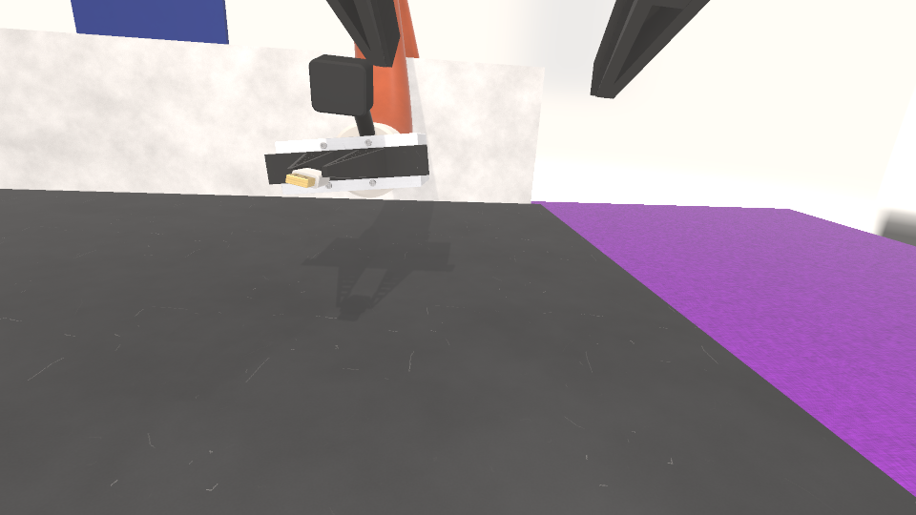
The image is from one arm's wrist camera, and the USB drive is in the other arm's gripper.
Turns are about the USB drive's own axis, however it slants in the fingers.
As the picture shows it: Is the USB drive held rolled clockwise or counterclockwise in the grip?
Clockwise
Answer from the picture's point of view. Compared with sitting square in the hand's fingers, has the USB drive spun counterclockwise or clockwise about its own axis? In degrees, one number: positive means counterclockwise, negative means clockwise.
-17
